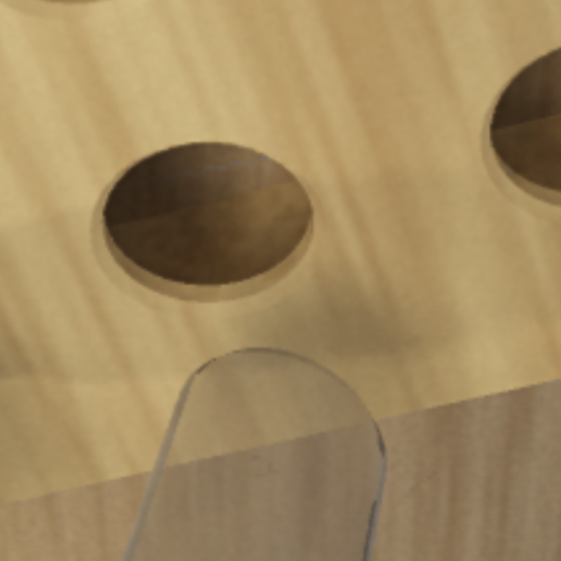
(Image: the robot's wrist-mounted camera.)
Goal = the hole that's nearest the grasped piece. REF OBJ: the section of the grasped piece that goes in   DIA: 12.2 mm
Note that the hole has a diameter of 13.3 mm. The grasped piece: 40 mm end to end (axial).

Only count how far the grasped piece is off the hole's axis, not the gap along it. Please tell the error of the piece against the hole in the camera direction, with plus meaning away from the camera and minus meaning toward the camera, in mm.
+4.5 mm
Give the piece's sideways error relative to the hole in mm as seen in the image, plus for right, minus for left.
+3.6 mm
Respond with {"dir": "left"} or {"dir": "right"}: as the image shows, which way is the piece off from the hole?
{"dir": "right"}
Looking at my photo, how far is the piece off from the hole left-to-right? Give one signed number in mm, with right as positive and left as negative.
+3.6 mm
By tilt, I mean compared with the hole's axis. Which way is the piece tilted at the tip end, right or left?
Right
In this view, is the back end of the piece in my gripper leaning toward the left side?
Yes
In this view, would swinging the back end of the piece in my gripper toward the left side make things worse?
Yes
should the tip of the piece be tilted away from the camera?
no
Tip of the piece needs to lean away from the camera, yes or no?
No
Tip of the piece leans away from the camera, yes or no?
Yes
